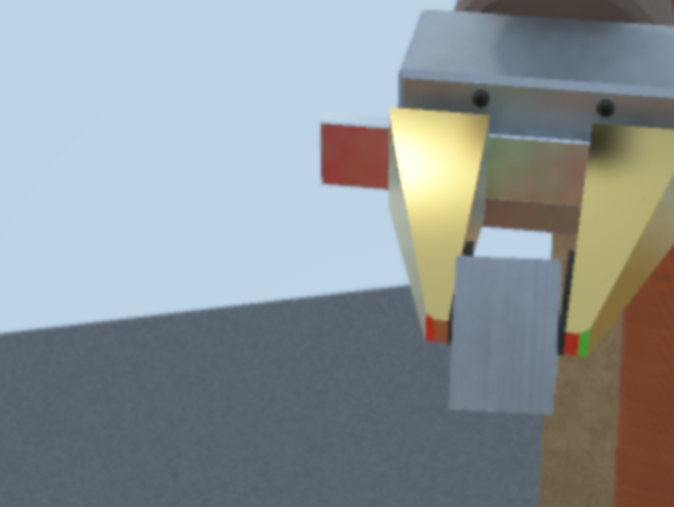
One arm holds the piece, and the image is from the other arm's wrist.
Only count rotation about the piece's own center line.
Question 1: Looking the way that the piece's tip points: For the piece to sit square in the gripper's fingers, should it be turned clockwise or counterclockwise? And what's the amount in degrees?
Counterclockwise, 3 degrees
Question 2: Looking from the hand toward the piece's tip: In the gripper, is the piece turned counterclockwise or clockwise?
Clockwise
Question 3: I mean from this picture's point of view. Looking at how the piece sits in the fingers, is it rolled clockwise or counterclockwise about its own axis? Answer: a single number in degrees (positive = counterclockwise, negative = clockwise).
3
